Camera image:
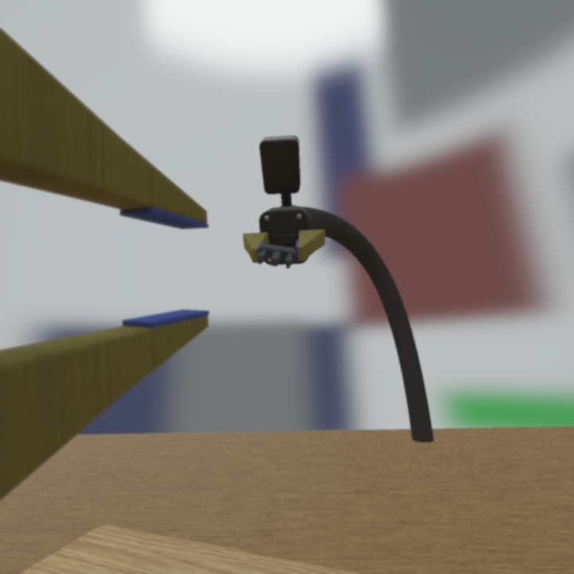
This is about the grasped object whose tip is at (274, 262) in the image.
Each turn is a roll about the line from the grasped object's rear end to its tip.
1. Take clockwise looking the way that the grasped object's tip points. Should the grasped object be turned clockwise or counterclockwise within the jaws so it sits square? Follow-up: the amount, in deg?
Clockwise, 11 degrees
